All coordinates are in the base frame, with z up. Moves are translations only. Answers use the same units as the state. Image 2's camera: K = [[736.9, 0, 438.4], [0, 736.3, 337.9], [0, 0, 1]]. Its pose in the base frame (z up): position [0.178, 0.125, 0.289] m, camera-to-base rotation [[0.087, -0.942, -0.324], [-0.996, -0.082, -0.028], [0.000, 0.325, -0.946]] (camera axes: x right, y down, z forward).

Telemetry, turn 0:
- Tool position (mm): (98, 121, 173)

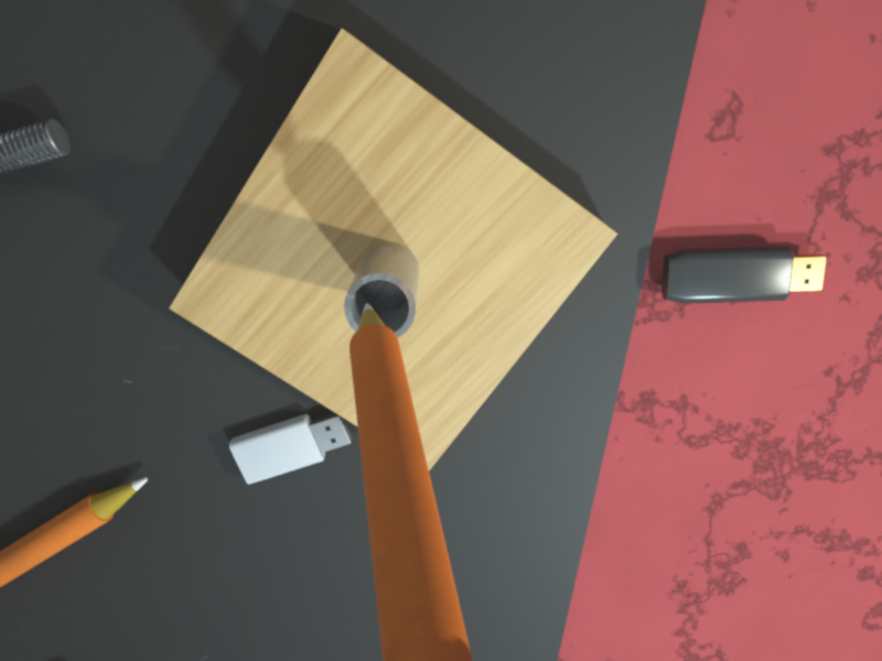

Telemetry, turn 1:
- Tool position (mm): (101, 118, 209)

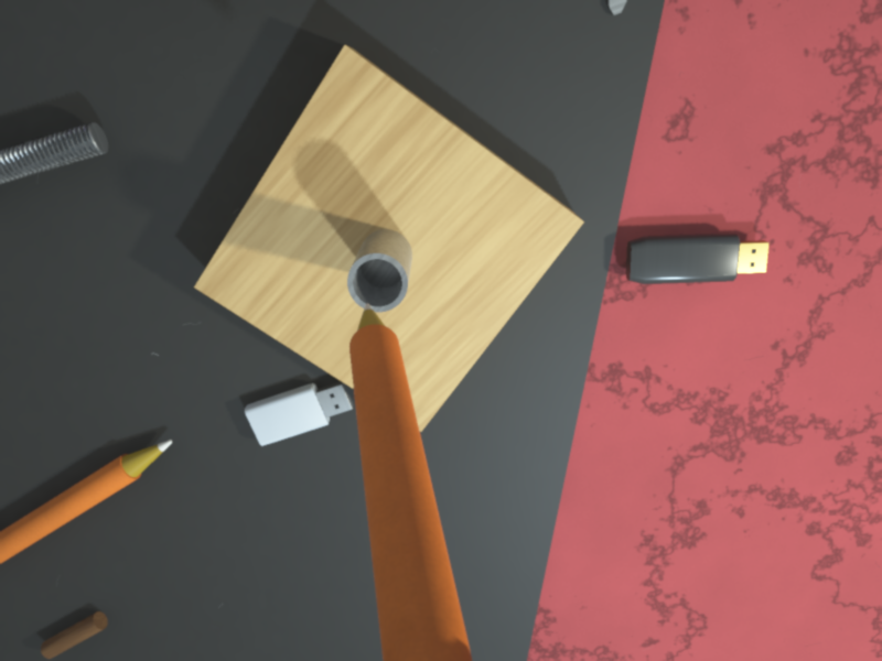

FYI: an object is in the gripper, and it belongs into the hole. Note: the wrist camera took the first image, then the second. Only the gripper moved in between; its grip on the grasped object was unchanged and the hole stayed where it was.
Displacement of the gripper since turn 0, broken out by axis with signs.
(3, -3, 36)
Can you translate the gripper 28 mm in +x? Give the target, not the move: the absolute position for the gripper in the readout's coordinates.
(129, 118, 209)
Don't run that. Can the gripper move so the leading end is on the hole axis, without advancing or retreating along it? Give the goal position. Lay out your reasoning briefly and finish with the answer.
Now at (101, 118, 209)
Move by (-3, 0, 0)
x: 101 - 3 = 98
y: 118 + 0 = 118
z: 209 + 0 = 209
Answer: (98, 118, 209)
